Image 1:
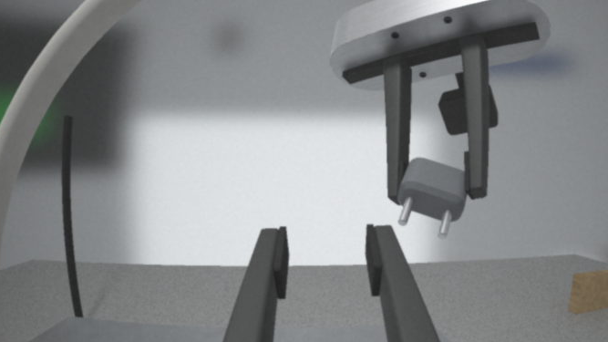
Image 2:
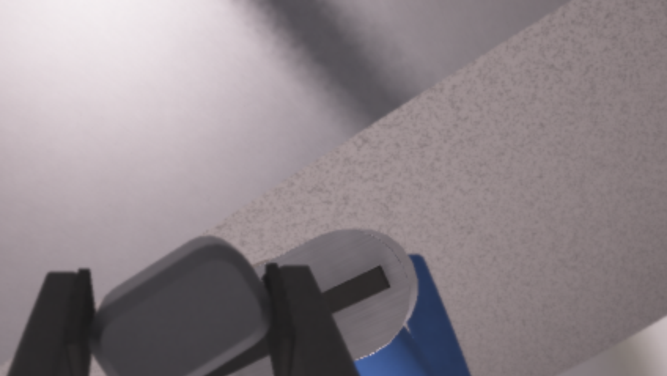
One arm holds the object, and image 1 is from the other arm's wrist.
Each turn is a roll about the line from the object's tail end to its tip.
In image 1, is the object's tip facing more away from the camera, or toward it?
Toward

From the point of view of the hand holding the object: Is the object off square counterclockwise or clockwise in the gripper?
Counterclockwise

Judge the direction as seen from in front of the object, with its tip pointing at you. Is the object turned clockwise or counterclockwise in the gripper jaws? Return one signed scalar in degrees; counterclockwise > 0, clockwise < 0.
-31

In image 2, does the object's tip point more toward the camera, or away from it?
Away
